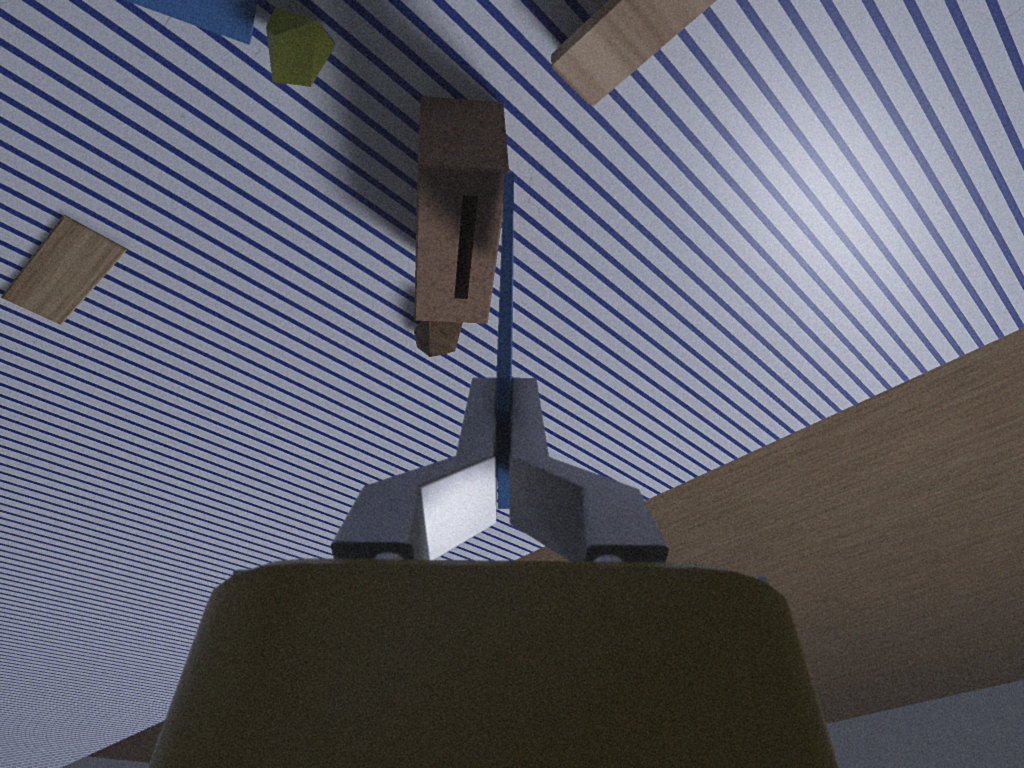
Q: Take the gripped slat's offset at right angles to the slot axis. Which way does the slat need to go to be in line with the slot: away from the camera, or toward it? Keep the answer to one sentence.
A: It needs to go away from the camera.
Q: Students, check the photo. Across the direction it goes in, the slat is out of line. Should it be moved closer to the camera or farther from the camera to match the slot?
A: Farther
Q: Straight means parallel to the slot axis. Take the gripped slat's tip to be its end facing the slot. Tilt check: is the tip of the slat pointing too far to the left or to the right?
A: right
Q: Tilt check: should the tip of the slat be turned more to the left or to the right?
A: left
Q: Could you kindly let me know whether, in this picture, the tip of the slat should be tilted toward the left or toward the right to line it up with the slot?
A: The tip should be tilted toward the left.
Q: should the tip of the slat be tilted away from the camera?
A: no
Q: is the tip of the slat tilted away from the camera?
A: yes
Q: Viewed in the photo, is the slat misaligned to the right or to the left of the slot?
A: Right
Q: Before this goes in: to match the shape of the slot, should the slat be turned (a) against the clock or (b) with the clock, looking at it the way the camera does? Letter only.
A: b
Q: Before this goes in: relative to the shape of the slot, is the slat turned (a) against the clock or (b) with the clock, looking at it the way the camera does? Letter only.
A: a
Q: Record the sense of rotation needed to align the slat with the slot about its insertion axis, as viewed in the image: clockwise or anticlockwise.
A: clockwise
